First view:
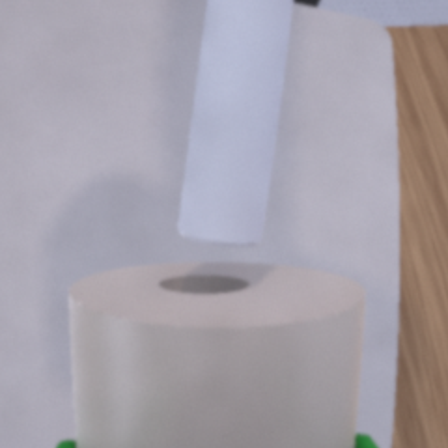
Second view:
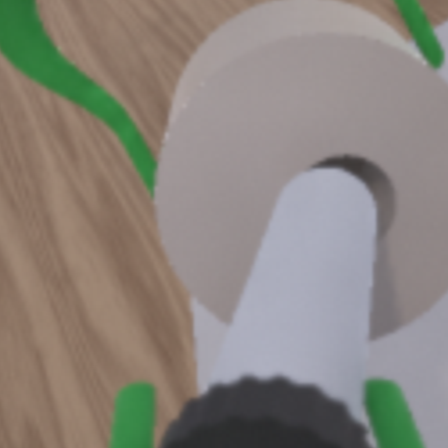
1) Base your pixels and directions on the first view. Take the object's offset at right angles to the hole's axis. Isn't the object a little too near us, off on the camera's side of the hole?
Yes
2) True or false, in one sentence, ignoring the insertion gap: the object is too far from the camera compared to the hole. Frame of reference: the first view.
False, it is not too far from the camera.
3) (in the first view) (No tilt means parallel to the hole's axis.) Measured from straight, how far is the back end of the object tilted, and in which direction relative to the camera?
4.0°, toward the camera
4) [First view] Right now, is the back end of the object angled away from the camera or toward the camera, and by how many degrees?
Toward the camera, 4.0 degrees
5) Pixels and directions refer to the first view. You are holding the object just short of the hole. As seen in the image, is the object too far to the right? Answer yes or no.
Yes
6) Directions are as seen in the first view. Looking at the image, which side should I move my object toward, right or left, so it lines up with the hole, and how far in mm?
Left, 2.8 mm
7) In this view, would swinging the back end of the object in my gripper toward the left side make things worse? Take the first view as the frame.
No
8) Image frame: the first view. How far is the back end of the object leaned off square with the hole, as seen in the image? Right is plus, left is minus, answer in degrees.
7.4°
